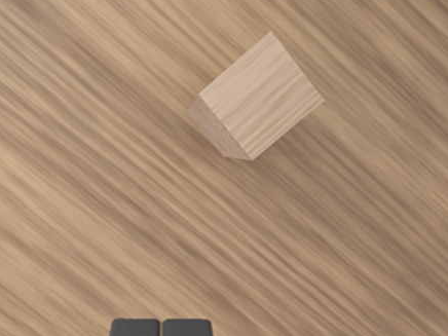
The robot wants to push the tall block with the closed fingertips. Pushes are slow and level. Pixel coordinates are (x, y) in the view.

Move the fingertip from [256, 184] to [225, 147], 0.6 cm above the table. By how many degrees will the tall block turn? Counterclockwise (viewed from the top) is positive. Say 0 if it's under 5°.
-23
